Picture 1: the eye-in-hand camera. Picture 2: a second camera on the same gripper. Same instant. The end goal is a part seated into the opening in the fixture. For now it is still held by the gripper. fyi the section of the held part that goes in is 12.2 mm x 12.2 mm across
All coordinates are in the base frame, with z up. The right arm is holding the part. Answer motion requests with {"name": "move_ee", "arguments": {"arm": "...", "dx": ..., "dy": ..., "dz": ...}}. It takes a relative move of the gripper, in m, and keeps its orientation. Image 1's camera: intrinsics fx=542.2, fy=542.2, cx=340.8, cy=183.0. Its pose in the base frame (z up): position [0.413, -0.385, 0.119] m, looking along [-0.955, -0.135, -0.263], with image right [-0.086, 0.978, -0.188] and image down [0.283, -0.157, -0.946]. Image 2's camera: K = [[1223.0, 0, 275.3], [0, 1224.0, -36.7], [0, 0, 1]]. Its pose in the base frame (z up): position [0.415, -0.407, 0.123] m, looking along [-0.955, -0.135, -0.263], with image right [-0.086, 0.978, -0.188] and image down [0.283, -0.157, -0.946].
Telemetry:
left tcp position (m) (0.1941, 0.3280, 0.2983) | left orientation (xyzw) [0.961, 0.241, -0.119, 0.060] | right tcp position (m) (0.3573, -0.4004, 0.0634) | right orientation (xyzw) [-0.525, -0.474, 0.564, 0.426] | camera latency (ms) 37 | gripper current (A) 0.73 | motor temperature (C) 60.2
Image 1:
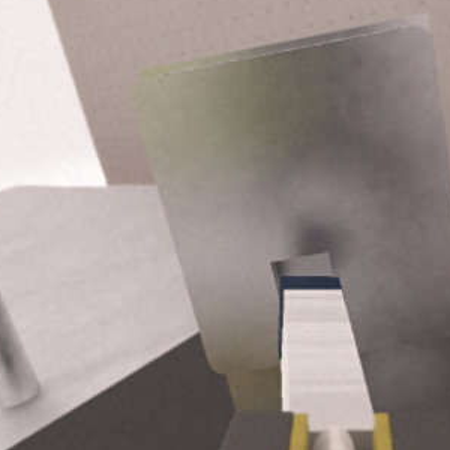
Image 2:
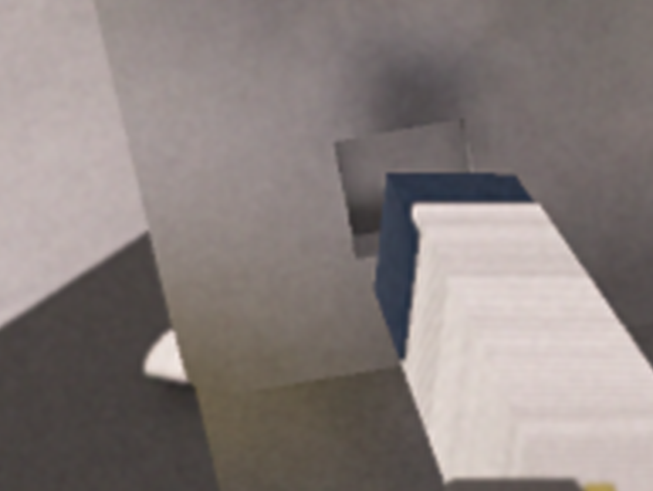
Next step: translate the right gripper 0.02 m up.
{"name": "move_ee", "arguments": {"arm": "right", "dx": 0.0000, "dy": 0.0000, "dz": 0.0200}}

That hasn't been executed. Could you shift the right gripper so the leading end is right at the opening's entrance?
{"name": "move_ee", "arguments": {"arm": "right", "dx": -0.0136, "dy": -0.0032, "dz": -0.0024}}
